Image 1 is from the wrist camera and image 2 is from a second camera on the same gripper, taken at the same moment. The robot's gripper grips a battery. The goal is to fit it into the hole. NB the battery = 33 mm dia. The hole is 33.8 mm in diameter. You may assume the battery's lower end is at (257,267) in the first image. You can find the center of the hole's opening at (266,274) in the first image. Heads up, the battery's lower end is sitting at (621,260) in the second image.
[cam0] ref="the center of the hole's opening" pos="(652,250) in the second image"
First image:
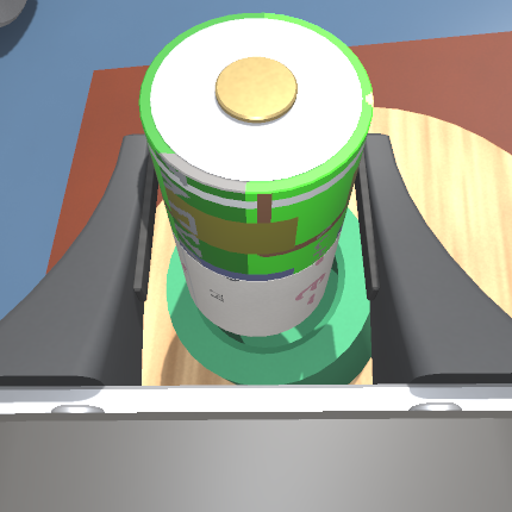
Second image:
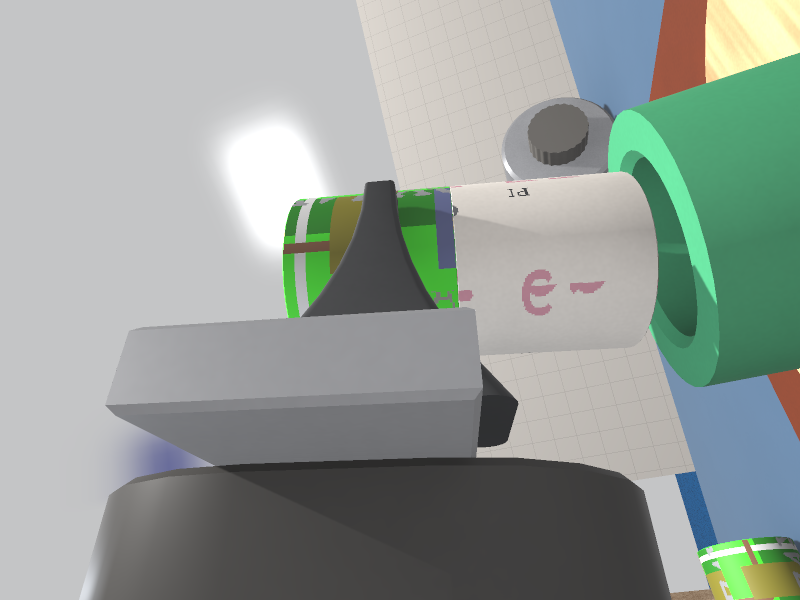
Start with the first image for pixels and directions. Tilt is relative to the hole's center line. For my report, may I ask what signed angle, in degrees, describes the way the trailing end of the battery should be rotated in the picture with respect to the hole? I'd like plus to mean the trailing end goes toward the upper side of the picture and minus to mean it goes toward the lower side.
-5°
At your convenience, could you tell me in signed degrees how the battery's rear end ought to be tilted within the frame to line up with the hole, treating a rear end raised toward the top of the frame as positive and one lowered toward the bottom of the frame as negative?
-5°
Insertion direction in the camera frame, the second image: [0.94, -0.25, -0.24]
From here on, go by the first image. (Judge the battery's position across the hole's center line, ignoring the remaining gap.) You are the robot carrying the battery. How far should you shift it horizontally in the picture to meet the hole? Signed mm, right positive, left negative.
+1.2 mm
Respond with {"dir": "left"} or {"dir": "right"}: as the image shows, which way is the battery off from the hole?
{"dir": "left"}
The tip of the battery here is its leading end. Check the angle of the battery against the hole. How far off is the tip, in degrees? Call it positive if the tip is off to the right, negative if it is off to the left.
-13°
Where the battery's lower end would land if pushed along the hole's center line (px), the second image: (651,252)
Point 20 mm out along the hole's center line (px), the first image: (246,245)
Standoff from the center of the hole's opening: 5.3 mm
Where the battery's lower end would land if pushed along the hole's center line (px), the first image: (262,274)
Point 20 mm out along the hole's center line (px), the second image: (543,278)
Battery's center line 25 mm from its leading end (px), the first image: (256,215)
